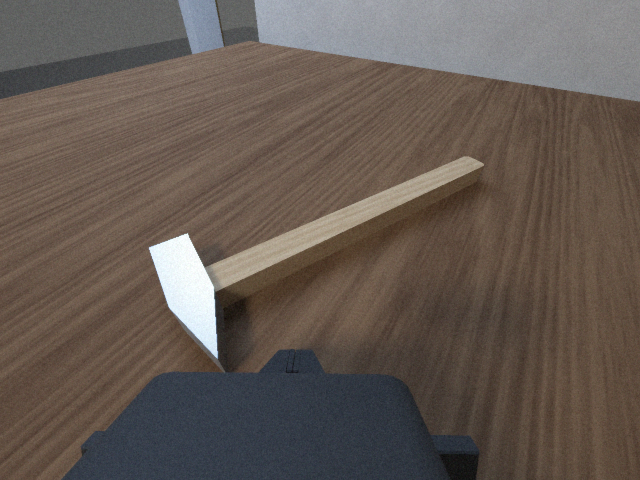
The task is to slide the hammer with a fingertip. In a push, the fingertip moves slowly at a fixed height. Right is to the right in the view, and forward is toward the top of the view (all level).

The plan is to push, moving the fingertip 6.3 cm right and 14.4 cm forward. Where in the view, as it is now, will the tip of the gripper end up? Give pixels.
(384, 182)

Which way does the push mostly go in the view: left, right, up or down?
up

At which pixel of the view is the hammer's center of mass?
(227, 275)

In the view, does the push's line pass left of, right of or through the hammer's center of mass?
Right of it

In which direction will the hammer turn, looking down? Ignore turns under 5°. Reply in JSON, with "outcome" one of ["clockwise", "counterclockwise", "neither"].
{"outcome": "counterclockwise"}
